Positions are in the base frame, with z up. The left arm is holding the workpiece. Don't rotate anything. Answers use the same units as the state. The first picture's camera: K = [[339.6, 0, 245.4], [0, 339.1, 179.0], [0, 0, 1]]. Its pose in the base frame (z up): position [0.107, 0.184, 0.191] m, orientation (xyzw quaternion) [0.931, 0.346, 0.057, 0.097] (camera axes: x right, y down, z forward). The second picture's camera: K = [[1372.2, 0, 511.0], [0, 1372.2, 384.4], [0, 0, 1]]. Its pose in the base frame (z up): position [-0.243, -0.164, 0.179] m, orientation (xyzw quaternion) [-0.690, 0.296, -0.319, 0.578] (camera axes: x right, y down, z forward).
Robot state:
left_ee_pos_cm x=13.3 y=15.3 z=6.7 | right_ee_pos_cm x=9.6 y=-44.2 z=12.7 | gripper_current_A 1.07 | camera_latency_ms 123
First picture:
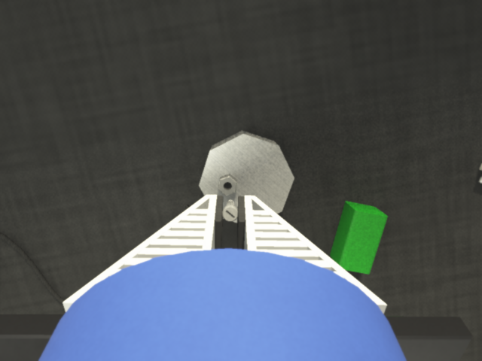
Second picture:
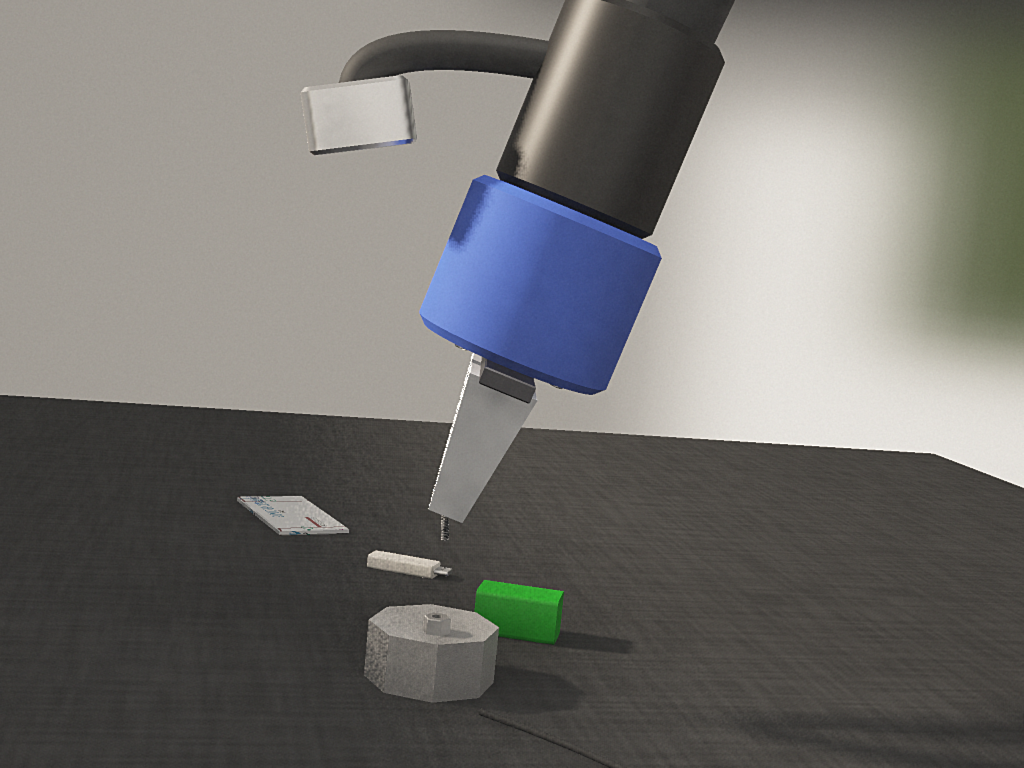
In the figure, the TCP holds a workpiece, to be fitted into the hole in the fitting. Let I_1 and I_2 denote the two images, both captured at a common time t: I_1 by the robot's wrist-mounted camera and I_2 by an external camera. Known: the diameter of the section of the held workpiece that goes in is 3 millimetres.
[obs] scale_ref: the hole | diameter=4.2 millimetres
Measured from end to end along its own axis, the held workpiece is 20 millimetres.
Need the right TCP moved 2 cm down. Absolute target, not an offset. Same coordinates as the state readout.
x=9.6 y=-44.2 z=10.7
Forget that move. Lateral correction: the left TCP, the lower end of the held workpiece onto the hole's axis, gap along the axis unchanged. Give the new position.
x=13.2 y=15.2 z=6.7
